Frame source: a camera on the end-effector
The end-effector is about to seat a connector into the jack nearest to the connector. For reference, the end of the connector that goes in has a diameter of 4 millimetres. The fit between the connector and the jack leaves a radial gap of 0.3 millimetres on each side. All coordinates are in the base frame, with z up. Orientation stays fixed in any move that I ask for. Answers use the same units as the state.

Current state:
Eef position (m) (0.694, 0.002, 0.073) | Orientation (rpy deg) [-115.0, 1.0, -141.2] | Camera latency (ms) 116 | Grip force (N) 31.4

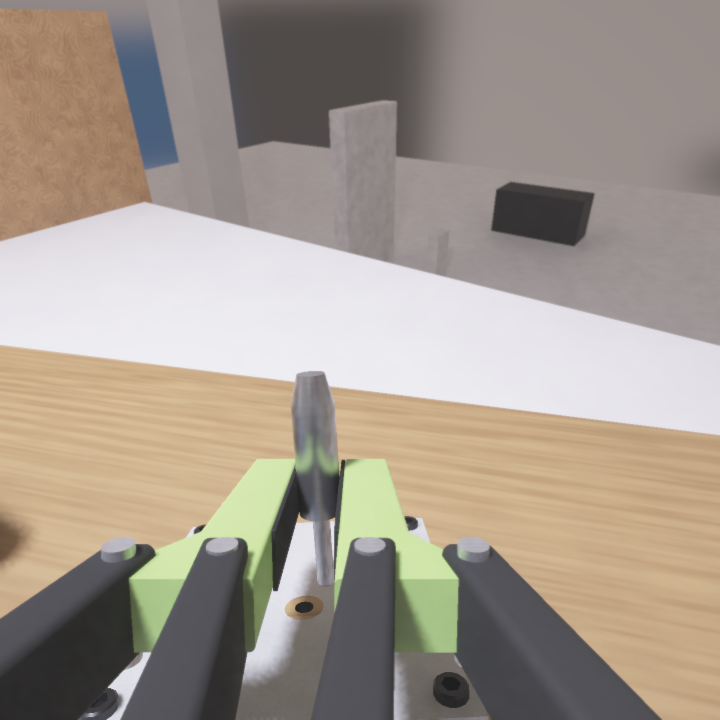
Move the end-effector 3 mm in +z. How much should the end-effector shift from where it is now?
(0.000, 0.000, 0.003)
